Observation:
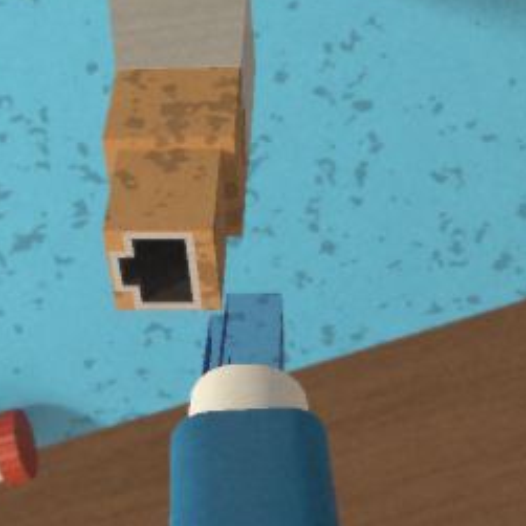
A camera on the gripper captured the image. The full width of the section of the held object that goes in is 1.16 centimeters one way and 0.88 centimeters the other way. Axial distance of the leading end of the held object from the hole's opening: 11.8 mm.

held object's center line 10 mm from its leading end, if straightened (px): (252, 398)
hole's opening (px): (163, 271)
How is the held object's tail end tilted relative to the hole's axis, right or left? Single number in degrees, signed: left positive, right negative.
2
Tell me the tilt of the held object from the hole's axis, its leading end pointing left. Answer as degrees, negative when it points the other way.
-2
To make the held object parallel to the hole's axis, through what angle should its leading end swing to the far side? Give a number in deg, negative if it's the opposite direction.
-12
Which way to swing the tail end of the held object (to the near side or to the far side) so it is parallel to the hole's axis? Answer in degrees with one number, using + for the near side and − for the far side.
-12
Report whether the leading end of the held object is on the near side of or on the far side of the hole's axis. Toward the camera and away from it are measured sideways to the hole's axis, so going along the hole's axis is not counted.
near side
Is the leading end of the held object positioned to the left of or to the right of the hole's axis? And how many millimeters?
12.4 mm right
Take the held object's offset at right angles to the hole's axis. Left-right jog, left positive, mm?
12.4 mm
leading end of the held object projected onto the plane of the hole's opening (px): (259, 262)
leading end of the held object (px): (256, 332)
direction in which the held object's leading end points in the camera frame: [0.11, -0.41, 0.90]
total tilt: 12°
